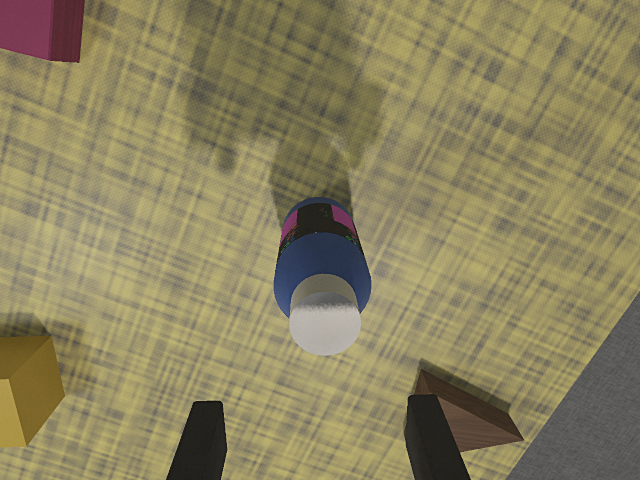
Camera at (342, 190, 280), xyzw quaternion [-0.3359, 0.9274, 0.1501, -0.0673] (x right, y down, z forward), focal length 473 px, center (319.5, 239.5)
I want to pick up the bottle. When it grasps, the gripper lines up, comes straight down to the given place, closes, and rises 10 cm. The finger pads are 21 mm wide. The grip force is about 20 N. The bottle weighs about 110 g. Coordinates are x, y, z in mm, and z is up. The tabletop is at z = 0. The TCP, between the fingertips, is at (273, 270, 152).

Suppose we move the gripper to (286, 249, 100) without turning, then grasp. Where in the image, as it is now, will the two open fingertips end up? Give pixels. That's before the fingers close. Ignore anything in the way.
(251, 288) and (393, 284)

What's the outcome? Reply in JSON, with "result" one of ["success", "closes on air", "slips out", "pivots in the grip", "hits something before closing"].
{"result": "success"}

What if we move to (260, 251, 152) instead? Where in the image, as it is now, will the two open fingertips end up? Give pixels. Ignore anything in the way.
(292, 405) and (473, 400)

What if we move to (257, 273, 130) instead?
(264, 406) and (418, 402)

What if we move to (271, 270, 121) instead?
(242, 371) and (393, 367)

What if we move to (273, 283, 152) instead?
(202, 448) and (379, 442)
